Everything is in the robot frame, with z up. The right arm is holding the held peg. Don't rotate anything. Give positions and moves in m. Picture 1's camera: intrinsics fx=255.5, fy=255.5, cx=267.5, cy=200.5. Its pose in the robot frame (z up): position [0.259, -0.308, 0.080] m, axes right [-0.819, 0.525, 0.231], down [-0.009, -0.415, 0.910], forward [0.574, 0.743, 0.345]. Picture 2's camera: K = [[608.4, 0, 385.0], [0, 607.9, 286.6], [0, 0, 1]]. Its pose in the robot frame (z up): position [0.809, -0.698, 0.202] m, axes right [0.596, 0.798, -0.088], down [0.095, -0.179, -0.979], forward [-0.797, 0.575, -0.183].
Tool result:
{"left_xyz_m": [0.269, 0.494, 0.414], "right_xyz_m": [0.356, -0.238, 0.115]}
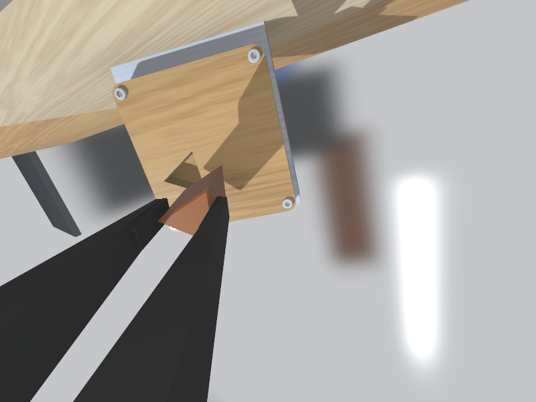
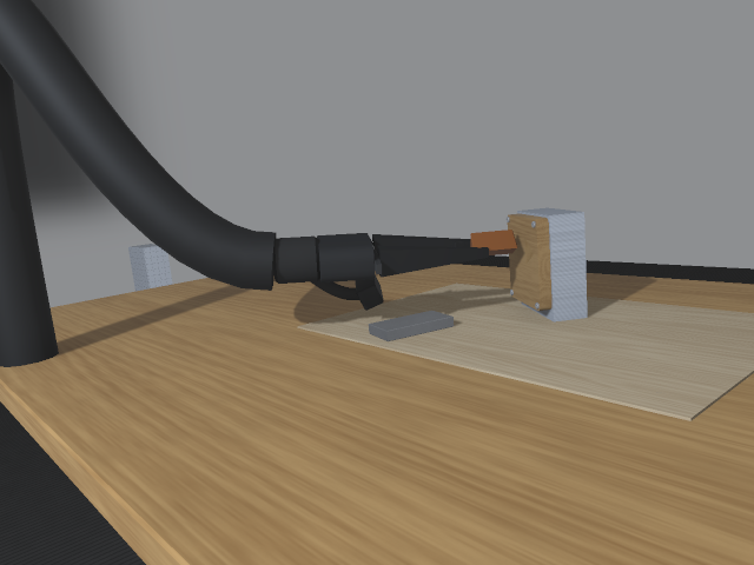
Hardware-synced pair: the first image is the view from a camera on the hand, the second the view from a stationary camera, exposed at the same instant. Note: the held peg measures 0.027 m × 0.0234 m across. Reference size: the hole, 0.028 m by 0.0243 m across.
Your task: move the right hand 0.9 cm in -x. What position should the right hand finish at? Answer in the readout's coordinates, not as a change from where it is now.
[0.347, -0.238, 0.115]
